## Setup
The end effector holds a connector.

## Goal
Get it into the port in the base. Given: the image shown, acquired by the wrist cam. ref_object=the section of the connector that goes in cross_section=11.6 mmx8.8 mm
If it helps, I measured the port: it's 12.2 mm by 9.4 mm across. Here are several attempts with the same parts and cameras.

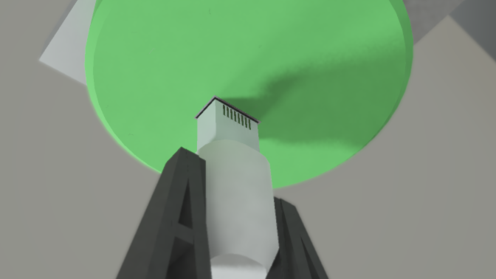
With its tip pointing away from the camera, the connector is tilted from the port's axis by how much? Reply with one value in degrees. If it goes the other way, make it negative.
0.0
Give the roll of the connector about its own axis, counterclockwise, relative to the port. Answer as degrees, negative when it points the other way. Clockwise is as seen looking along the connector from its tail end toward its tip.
0.0
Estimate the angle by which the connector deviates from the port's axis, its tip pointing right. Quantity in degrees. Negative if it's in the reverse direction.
0.0
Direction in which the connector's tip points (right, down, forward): [0.00, -0.69, 0.73]
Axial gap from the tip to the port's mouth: 0 mm

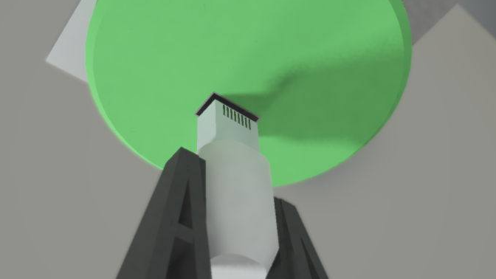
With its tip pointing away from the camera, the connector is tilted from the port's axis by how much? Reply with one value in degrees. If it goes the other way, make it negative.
-1.2
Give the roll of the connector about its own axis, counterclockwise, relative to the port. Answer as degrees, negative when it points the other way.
-2.2
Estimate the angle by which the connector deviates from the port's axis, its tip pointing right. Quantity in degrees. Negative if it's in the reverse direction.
-2.0
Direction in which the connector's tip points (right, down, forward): [0.00, -0.69, 0.73]
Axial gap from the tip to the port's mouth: 1 mm

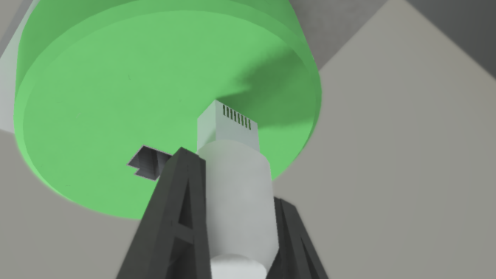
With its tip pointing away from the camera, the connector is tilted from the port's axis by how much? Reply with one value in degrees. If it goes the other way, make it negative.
6.2
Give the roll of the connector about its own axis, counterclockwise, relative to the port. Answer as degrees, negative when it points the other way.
-1.0
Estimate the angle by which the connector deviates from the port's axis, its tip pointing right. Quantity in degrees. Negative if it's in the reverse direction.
7.9
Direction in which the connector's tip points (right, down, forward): [0.00, -0.69, 0.73]
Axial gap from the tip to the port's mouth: 1 mm

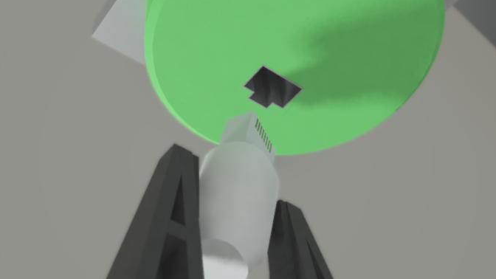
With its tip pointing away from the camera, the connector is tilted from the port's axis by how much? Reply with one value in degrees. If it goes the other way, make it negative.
11.6
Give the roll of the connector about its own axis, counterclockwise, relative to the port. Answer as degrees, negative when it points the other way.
-24.3
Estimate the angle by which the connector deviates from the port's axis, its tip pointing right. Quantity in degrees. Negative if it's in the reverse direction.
11.7
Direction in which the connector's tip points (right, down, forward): [0.20, -0.57, 0.80]
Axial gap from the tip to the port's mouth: 16 mm

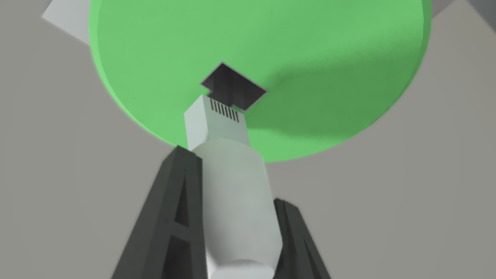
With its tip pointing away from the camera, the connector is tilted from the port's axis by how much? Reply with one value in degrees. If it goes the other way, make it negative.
-2.1
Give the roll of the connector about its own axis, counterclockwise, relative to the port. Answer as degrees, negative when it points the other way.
0.6
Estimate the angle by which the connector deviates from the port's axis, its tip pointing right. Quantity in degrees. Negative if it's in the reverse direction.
-8.2
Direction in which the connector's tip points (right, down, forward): [-0.11, -0.74, 0.66]
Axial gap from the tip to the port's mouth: 2 mm

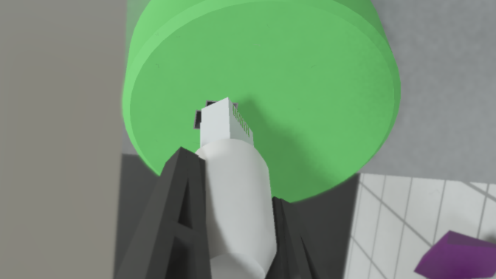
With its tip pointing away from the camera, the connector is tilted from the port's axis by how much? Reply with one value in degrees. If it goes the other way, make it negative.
0.0
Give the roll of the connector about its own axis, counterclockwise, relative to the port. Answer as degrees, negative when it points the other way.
36.4
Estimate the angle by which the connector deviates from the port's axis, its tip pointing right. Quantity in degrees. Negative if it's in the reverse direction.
0.0
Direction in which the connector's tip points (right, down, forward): [0.00, -0.69, 0.73]
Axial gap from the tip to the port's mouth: 14 mm

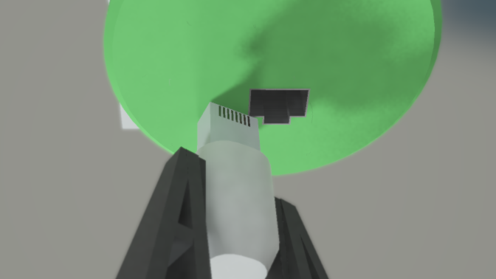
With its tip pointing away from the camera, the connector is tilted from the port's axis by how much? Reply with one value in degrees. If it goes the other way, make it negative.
0.0
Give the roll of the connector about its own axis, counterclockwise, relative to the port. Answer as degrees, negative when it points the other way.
-24.4
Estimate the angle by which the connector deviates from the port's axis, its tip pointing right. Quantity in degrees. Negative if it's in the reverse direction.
0.0
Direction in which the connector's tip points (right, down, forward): [0.00, -0.69, 0.73]
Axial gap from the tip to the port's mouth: 0 mm

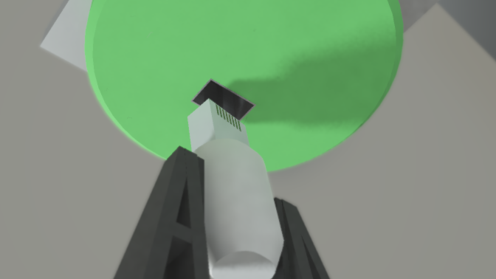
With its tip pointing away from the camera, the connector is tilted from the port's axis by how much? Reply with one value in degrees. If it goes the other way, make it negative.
0.4
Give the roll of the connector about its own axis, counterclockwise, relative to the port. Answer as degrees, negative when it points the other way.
-9.3
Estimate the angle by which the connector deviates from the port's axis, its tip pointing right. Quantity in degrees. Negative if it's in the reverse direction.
-5.7
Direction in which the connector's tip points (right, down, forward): [-0.10, -0.68, 0.73]
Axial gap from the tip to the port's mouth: 6 mm
